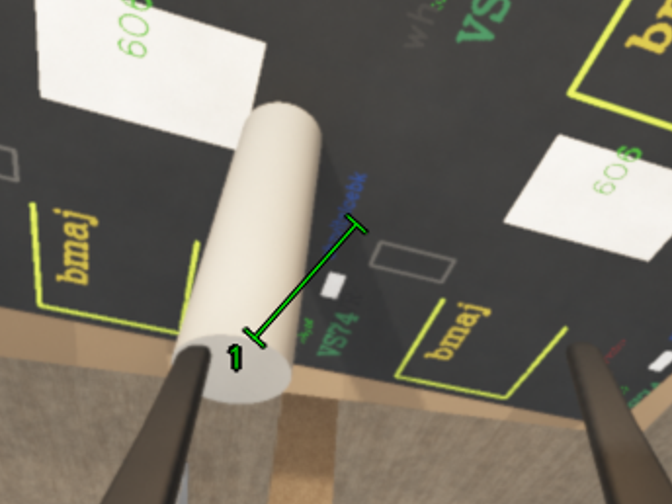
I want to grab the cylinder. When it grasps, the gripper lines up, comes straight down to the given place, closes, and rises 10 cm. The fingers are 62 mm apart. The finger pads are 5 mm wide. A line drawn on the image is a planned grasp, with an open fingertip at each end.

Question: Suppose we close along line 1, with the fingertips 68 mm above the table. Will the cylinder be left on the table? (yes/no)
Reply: yes
